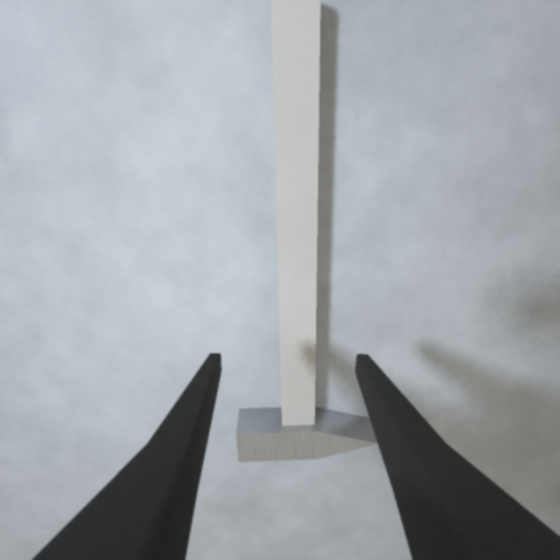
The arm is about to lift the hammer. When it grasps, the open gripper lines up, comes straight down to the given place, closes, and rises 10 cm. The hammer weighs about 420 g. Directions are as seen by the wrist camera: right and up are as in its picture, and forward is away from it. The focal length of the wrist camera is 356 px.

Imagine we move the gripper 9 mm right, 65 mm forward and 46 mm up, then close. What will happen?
It swings in the fingers, since they grip too far from its center of mass.
